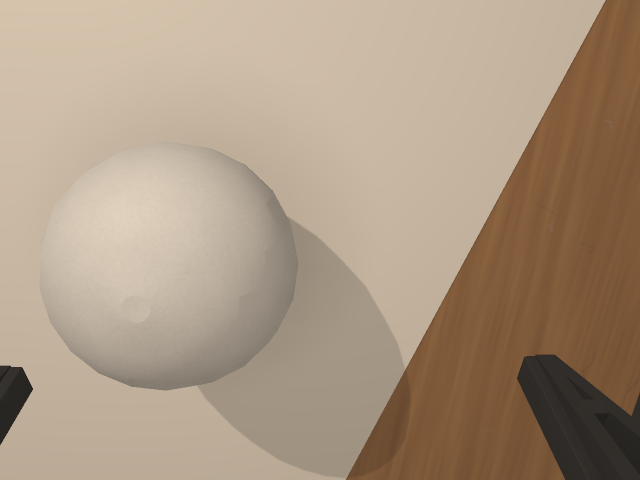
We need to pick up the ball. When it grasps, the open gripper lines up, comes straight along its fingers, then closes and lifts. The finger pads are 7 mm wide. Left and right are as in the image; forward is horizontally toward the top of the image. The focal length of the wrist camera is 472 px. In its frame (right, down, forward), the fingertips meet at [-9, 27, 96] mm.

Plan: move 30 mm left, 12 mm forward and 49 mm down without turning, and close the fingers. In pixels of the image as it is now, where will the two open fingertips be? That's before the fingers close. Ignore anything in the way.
[13, 256] and [350, 251]

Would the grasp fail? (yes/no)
no
